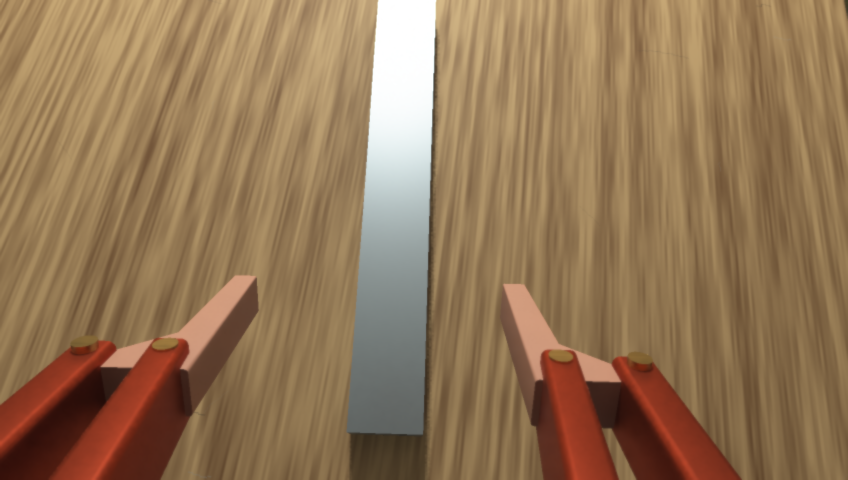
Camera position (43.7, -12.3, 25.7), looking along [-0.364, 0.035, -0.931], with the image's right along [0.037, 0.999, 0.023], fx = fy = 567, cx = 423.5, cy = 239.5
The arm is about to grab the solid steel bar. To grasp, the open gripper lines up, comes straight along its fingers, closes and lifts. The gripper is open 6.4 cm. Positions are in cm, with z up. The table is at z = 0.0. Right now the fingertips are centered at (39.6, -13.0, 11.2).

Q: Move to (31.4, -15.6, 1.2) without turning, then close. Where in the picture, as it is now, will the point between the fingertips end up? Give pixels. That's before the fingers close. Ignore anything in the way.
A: (334, 189)

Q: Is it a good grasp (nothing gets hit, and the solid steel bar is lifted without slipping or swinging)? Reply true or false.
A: false
